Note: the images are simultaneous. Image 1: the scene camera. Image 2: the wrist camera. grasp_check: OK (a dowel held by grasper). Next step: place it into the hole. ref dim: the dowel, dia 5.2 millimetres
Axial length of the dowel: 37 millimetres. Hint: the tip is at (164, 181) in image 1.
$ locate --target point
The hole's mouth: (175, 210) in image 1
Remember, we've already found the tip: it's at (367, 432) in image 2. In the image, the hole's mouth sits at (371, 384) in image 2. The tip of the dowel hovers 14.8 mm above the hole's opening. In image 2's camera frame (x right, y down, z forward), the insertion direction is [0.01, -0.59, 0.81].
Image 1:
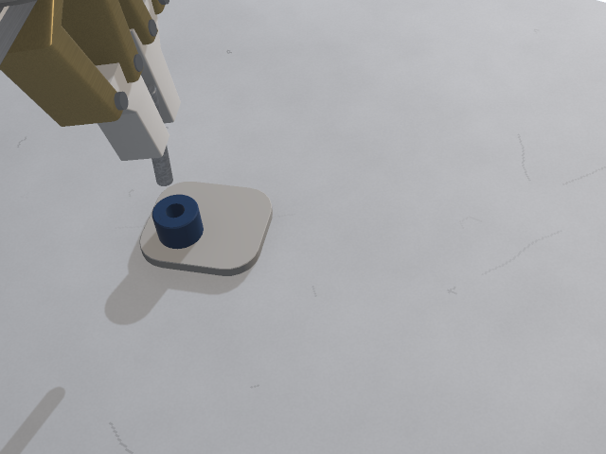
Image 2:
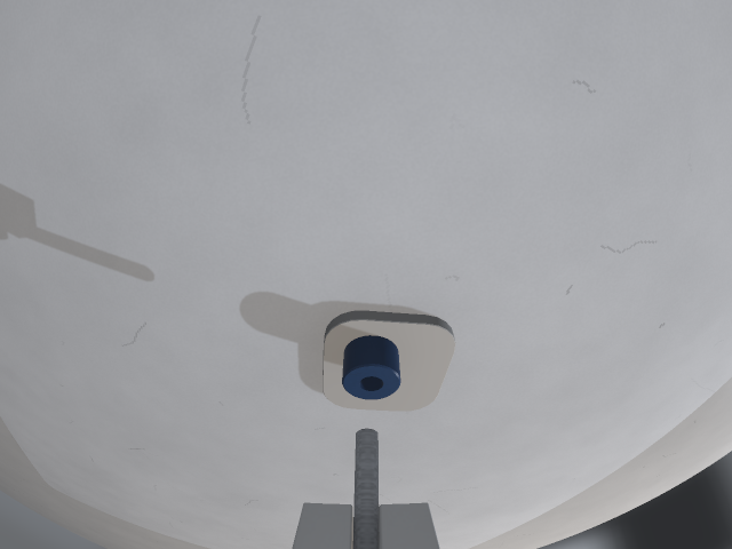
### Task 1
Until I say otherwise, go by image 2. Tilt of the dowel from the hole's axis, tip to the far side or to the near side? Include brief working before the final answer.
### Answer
Tip at (367, 432)
20 mm back along its center line: (366, 514)
If it were straight, that would be at (366, 512)
The difference has a component of 1.8 px to the far side
At about 1.44 px/mm, that's 1.8 / 1.44 = 1.2 mm
Its rear end leans asin(1.2 / 20) = 3° that way, so its tip points to the near side
=> Near side

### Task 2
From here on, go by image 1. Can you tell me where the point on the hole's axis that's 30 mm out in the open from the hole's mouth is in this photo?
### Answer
(156, 142)

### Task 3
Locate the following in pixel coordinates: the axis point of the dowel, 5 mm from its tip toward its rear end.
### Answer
(162, 169)

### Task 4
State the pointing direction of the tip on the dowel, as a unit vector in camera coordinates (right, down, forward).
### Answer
[0.02, 0.65, 0.76]

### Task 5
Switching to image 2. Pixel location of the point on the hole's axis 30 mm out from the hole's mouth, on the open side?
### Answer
(371, 492)

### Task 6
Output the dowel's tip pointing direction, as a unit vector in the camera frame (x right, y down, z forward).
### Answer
[0.01, -0.64, 0.77]

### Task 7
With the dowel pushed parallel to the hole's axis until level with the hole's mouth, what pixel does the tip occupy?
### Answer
(367, 383)

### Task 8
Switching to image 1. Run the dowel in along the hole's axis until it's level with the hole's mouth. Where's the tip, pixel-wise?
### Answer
(173, 213)
